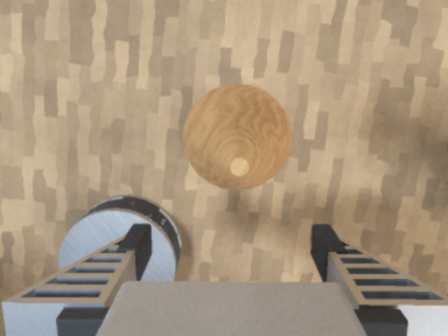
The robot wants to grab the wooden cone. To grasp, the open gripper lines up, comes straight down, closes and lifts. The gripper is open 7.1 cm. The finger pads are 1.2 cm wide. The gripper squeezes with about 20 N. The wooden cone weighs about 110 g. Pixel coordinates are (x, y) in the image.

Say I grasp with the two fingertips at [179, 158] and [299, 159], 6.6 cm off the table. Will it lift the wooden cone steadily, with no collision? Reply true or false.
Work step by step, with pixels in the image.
Way in: clear.
The fingers overlap it by 2.0 cm from their tips.
Width at the pads: 2.6 cm
Once gripped, the pads press on it about 25° from head-on.
Weight: about 110 g
Center of mass: [237, 144], 0.0 cm horizontally from the middle of where it's gripped
The pads can hold that.
Answer: true
